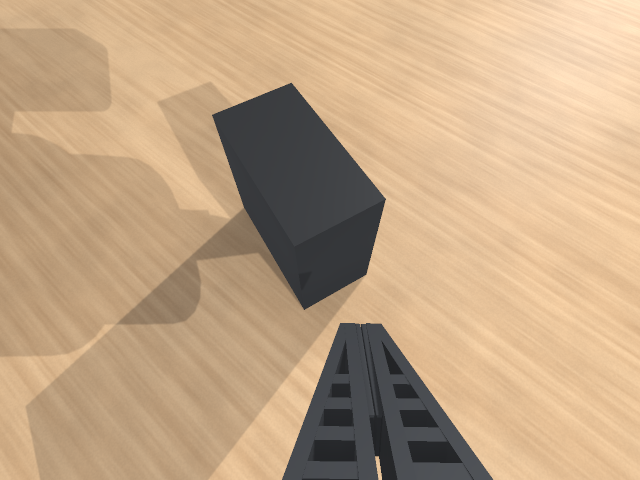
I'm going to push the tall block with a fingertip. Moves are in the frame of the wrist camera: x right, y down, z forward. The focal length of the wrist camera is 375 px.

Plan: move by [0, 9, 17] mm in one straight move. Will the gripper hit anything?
No.

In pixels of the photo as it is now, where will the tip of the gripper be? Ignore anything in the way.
[354, 353]

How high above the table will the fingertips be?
36 mm
